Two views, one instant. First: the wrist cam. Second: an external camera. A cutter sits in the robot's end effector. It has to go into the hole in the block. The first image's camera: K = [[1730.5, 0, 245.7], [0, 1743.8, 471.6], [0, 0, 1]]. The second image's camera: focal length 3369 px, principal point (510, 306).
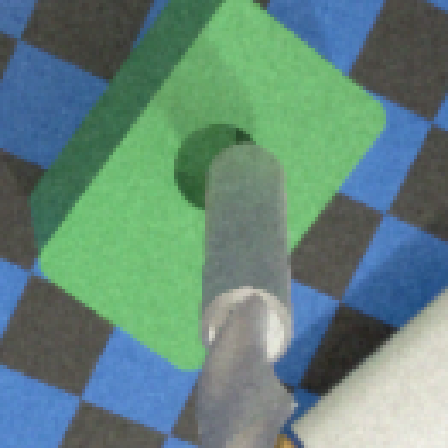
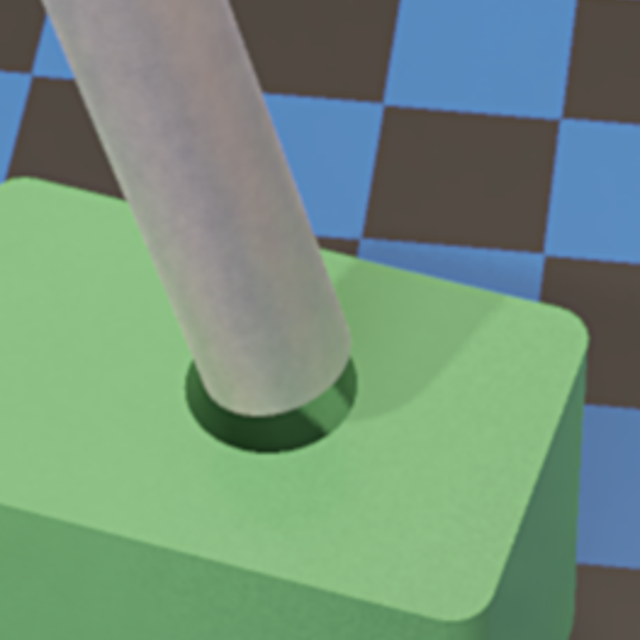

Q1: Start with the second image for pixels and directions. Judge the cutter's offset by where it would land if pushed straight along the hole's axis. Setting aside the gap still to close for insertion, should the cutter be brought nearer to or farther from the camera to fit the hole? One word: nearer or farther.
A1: farther

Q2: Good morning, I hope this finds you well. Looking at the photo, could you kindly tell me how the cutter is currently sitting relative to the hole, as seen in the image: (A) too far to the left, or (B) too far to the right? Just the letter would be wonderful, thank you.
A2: B

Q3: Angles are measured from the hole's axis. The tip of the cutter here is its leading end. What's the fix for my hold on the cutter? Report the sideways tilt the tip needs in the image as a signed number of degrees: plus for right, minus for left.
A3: -13°

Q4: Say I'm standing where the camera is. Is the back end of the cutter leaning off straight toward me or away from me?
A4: Away

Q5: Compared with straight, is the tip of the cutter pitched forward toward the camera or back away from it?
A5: The tip is pitched forward toward the camera.

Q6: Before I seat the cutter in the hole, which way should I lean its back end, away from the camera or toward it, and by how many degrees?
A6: Toward the camera, by 6 degrees.
